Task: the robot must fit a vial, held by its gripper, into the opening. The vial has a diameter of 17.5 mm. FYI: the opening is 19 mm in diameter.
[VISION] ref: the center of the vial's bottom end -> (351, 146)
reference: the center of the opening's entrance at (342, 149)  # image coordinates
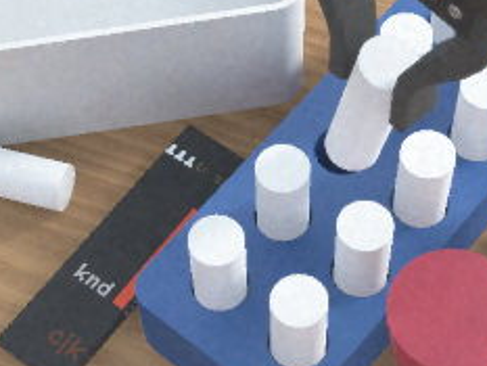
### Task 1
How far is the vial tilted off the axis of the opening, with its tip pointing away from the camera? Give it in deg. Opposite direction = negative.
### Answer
5

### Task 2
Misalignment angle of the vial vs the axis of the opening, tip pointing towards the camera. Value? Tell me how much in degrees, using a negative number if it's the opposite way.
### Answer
-5

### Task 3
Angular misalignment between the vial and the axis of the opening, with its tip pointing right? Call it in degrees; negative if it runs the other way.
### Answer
-9

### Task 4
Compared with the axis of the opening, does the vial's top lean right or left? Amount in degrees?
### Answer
Right, 9°

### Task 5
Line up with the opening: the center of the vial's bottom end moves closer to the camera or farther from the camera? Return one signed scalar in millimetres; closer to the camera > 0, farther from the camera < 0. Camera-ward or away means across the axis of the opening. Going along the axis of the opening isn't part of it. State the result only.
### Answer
-17

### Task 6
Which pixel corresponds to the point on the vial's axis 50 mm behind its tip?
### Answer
(384, 73)

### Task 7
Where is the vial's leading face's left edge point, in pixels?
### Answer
(327, 143)

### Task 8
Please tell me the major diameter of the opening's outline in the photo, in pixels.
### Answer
55 px

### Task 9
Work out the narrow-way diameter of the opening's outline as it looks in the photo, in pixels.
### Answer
47 px

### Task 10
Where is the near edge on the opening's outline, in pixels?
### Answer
(340, 173)

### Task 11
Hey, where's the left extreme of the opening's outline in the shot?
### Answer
(315, 147)

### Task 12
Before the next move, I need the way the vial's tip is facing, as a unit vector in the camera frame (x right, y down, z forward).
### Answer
[-0.09, 0.37, 0.92]

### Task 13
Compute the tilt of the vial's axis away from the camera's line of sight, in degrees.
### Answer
27°

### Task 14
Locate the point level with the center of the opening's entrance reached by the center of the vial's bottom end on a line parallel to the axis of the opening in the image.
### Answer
(348, 193)

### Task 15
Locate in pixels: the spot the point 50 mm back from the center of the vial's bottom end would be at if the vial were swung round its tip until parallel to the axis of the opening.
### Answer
(358, 57)
